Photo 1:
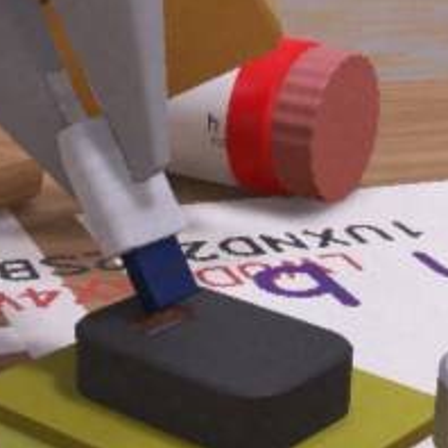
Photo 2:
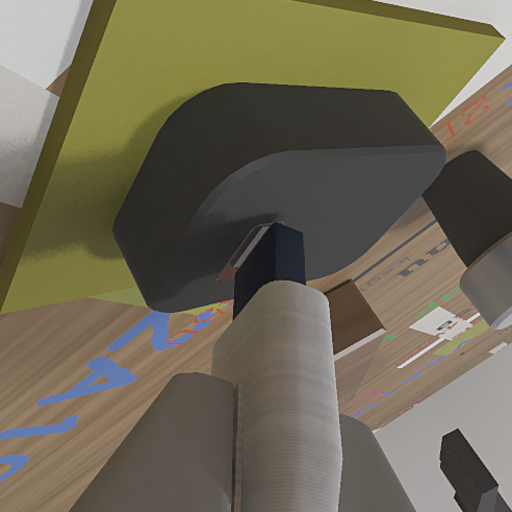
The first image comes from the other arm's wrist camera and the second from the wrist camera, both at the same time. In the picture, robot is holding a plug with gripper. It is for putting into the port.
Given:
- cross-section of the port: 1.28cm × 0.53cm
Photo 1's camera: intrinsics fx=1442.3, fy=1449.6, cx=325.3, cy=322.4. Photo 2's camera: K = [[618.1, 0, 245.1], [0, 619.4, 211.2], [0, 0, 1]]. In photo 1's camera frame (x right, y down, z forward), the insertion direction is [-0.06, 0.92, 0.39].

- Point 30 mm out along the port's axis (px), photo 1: (163, 169)

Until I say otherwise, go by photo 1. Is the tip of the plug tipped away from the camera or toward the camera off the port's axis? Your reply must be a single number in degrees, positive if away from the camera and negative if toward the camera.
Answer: -24

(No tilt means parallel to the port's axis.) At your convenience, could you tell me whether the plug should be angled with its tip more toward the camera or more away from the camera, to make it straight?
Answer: Away
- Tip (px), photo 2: (267, 253)
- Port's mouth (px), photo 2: (248, 252)
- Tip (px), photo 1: (173, 303)
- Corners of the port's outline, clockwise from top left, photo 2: (255, 226), (283, 222), (242, 275), (215, 281)

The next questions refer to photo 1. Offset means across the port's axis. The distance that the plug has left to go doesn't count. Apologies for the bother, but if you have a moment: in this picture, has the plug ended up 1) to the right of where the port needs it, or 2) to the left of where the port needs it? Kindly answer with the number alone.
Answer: 1

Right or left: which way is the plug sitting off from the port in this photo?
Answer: right
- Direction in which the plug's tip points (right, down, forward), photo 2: [0.03, -0.69, 0.73]

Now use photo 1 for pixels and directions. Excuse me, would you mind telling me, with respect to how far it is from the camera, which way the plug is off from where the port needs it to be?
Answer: Too far from the camera

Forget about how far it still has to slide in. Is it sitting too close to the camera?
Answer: No

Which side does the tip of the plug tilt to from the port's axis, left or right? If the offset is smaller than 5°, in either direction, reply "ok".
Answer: Right
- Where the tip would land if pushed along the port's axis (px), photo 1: (173, 316)
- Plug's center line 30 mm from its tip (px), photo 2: (267, 468)
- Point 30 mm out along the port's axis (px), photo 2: (366, 446)

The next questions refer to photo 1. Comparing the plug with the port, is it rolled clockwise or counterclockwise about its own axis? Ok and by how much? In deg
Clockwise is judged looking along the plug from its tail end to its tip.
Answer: 0°

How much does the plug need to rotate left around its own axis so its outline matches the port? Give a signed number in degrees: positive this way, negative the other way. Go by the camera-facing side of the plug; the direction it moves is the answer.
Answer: 0
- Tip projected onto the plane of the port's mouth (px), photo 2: (258, 237)
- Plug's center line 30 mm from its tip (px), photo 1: (109, 157)
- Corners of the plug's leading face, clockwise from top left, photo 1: (144, 315), (159, 308), (201, 290), (186, 297)
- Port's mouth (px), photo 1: (161, 321)
